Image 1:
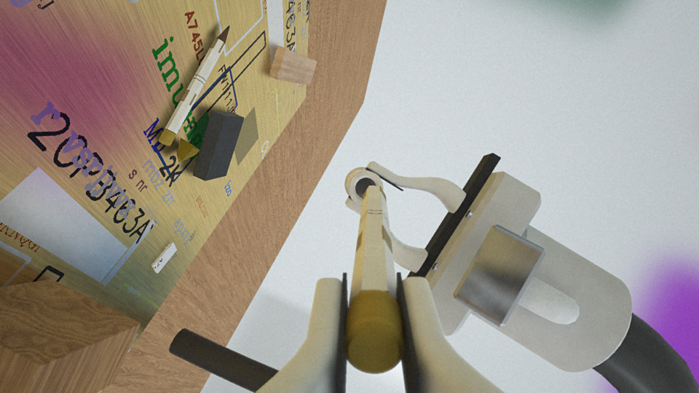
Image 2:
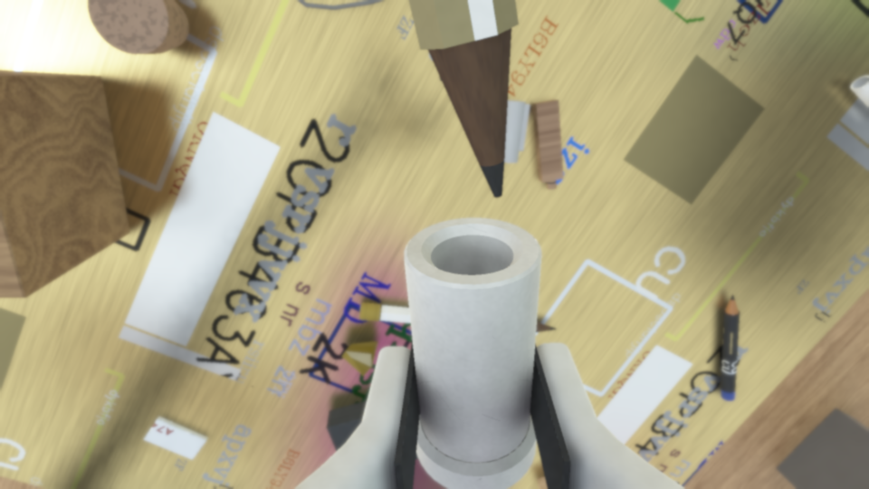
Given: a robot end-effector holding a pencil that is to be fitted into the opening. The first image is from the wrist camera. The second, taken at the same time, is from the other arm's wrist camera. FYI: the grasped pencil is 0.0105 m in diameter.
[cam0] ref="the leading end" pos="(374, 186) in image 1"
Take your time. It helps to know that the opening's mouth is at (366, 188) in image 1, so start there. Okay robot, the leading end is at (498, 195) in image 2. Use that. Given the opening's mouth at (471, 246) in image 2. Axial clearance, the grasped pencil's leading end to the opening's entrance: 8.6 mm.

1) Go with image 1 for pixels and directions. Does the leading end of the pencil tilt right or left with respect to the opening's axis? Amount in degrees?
Right, 6 deg
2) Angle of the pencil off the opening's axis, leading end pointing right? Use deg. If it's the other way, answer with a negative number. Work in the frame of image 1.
6
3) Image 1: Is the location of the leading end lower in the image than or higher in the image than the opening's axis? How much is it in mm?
Higher, 2 mm
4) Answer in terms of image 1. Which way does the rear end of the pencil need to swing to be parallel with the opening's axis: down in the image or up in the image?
Up
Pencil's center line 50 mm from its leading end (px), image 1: (374, 215)
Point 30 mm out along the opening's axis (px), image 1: (371, 193)
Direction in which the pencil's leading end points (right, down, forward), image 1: [0.07, -0.25, 0.97]
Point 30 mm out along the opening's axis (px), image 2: (468, 0)
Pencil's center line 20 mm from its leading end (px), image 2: (465, 20)
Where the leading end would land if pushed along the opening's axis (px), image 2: (497, 254)
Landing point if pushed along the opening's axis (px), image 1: (373, 185)
